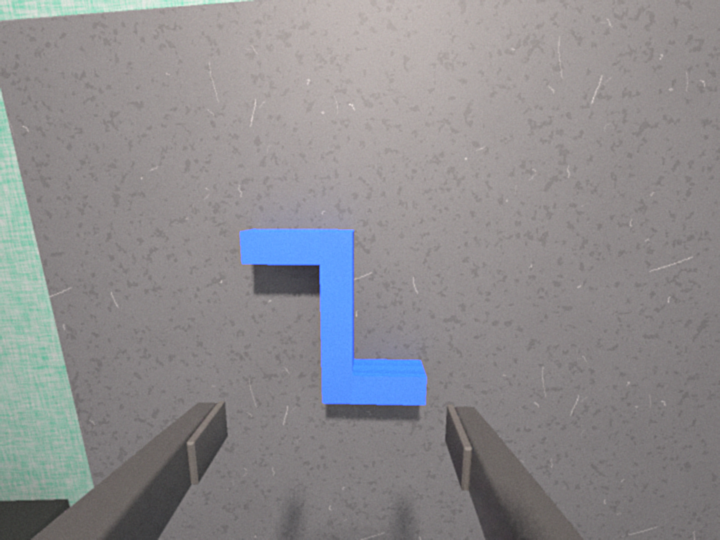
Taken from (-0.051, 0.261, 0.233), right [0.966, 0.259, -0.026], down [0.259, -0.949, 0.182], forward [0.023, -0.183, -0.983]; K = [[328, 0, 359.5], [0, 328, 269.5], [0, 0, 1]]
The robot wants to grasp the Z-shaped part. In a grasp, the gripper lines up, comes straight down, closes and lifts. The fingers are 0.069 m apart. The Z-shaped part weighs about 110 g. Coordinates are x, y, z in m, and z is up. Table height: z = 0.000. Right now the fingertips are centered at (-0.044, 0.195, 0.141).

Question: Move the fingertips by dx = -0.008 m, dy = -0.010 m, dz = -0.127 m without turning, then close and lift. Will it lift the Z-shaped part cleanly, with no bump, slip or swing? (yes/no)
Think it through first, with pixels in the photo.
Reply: Open fingertips: (289, 314) and (388, 315)
Their height above the table: 0.014 m
Way in: clear.
The fingers overlap it by 0.012 m from their tips.
Width at the pads: 0.020 m
Once gripped, the pads press on it head-on.
Weight: about 110 g
Center of mass: (338, 315), 0.002 m horizontally from the middle of where it's gripped
The pads can hold that.
Answer: yes
